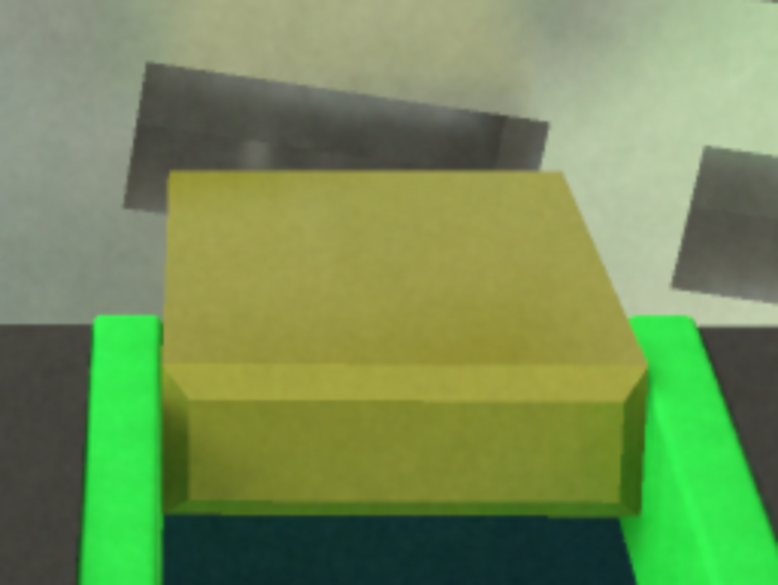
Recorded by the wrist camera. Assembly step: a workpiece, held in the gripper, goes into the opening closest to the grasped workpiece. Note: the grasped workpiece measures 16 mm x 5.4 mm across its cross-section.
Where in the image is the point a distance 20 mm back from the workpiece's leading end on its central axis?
[397, 410]
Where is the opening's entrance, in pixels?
[335, 165]
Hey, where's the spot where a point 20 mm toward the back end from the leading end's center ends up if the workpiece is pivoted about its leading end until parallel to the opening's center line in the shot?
[398, 451]
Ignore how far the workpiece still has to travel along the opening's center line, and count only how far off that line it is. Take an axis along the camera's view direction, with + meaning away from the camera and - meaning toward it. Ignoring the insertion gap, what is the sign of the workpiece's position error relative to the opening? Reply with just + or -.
+
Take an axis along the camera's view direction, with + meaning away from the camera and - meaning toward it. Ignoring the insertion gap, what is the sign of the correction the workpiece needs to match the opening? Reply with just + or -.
-
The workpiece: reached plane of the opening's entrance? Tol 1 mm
no
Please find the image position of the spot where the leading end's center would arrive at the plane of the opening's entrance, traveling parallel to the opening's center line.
[356, 184]
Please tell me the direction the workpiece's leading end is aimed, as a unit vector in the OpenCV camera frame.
[0.01, -0.27, 0.96]
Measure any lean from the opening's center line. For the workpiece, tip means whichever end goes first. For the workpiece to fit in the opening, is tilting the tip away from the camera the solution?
No
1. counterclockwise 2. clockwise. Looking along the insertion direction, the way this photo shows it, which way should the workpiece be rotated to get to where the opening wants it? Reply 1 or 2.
2
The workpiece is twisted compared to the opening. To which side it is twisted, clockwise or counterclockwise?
Counterclockwise
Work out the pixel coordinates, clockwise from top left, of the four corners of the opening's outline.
[146, 61], [550, 122], [518, 266], [122, 208]
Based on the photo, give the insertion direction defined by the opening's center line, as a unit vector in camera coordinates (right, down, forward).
[0.00, -0.34, 0.94]
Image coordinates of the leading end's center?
[363, 227]
